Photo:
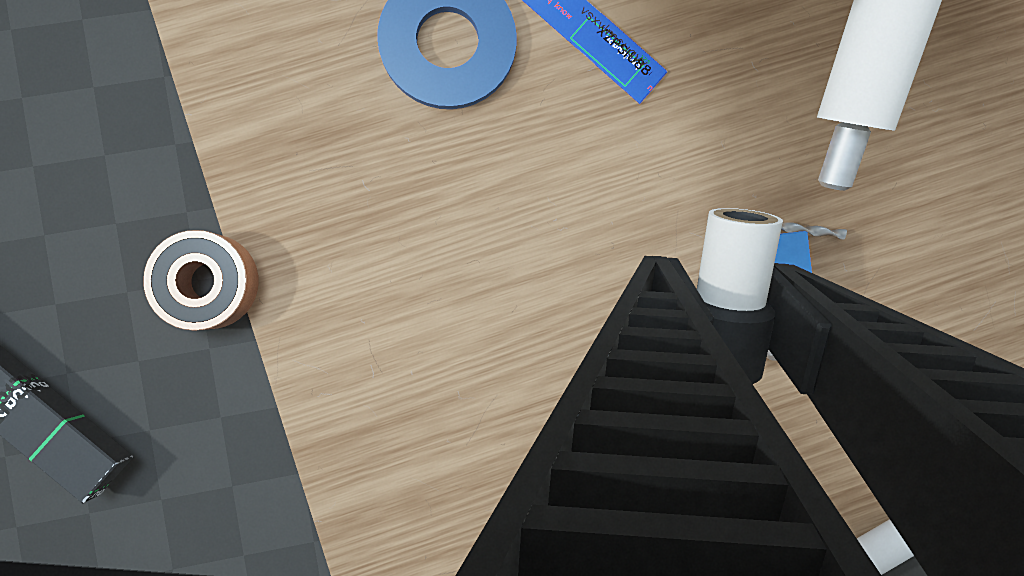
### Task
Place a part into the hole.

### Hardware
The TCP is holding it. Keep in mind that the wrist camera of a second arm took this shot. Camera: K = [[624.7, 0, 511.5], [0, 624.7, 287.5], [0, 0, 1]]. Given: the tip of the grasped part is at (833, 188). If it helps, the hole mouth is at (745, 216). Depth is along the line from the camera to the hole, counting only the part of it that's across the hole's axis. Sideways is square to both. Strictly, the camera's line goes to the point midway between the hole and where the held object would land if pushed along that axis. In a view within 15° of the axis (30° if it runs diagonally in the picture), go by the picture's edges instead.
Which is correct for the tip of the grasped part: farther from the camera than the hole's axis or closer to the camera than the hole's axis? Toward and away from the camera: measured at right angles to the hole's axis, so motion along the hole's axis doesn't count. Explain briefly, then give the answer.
Tip at (833, 188), hole at (745, 216)
Gap along the axis ≈ 0.4 mm
Pushed straight in, it lands at (832, 190)
Its miss has a component of 36.4 px farther from the camera
Scale that way ≈ 1.13 px/mm
Offset = 36.4 / 1.13 = 32.2 mm
Answer: Farther
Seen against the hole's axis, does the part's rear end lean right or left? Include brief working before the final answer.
Tip at (833, 188)
20 mm back along its center line: (873, 67)
If it were straight, that would be at (860, 66)
The difference has a component of 13.5 px right
At about 6.89 px/mm, that's 13.5 / 6.89 = 2.0 mm
Its rear end leans asin(2.0 / 20) = 6° that way, so its tip points left
Answer: Right
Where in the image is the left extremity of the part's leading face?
(821, 185)
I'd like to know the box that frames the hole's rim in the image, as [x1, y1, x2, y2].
[722, 211, 768, 221]
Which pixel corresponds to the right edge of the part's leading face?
(845, 190)
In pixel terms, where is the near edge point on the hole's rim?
(742, 220)
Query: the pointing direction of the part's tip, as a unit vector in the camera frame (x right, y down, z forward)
[-0.16, 0.93, 0.34]
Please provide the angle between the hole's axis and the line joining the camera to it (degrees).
78°
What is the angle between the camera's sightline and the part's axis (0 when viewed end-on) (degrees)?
84°
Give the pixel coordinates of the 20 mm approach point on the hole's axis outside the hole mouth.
(773, 60)
